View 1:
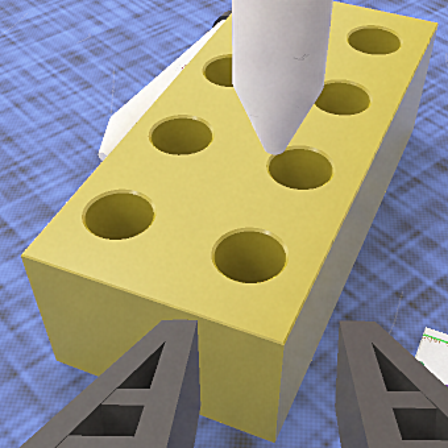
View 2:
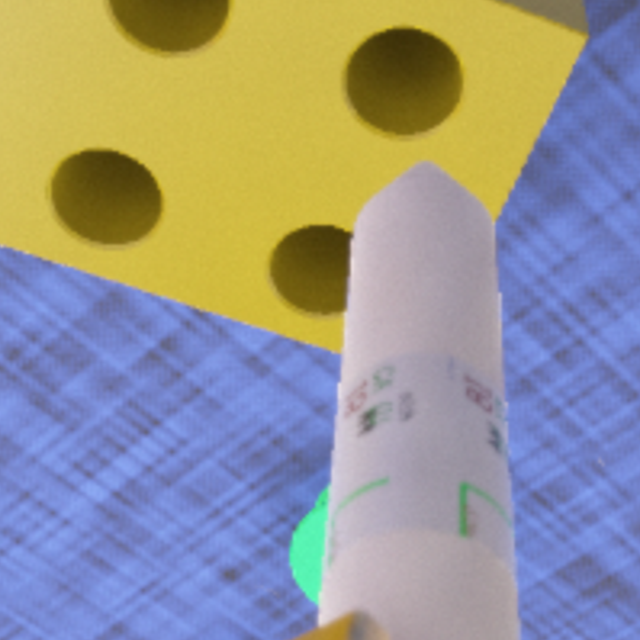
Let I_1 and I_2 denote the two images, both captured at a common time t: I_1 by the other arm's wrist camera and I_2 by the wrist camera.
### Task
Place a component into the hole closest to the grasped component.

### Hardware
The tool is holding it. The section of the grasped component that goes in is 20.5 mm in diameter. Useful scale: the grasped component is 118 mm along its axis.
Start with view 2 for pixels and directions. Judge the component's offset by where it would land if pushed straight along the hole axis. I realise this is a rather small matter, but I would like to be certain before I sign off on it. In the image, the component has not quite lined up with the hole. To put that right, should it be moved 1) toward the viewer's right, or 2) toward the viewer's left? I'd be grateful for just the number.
2
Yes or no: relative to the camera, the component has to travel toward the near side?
No
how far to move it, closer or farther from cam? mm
farther, 5.4 mm
